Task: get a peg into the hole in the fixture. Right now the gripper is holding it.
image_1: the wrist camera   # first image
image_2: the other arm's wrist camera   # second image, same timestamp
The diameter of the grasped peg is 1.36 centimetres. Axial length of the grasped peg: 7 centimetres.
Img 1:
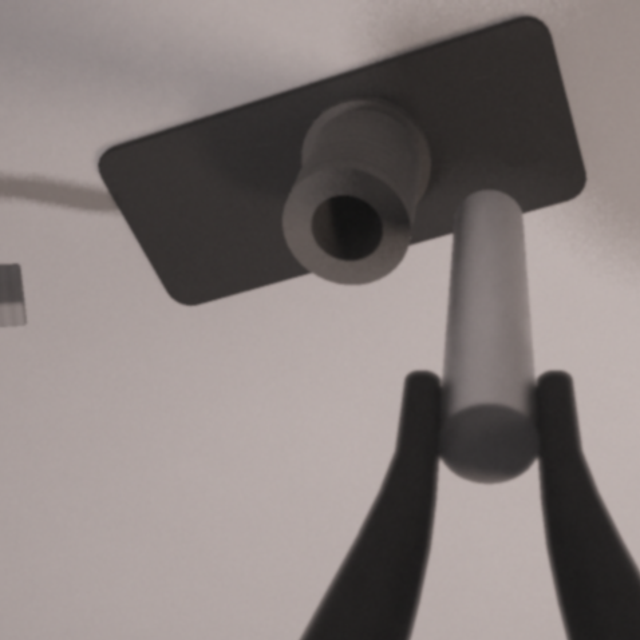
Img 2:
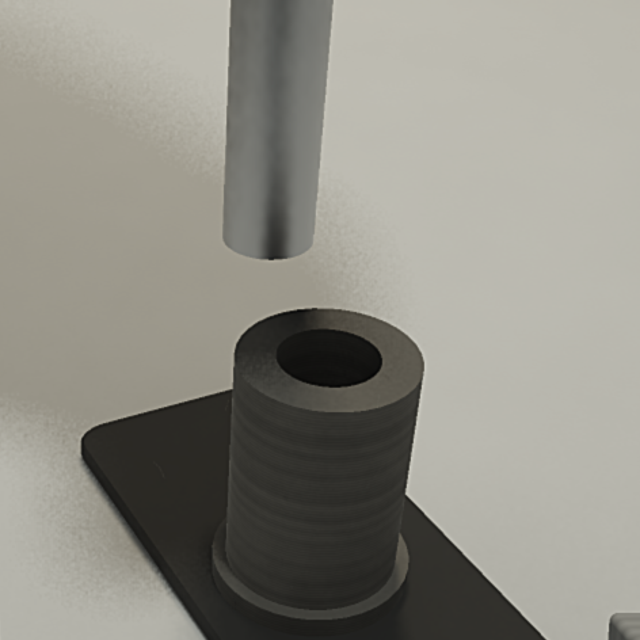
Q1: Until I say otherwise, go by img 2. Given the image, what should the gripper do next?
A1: Shift the peg 9.8 mm right and 26.4 mm closer to the camera. Then push it straight in.
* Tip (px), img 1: (488, 223)
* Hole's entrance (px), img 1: (347, 228)
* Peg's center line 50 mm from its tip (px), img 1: (488, 363)
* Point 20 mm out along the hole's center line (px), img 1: (333, 275)
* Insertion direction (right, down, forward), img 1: [0.00, -0.58, 0.82]
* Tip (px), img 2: (268, 237)
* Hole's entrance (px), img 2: (329, 357)
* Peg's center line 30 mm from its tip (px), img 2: (279, 36)
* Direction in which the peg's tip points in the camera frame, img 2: [-0.02, 0.78, 0.63]
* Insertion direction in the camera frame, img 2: [-0.02, 0.78, 0.63]
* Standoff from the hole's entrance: 3.1 mm
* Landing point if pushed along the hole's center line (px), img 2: (266, 256)
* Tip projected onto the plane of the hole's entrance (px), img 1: (488, 216)
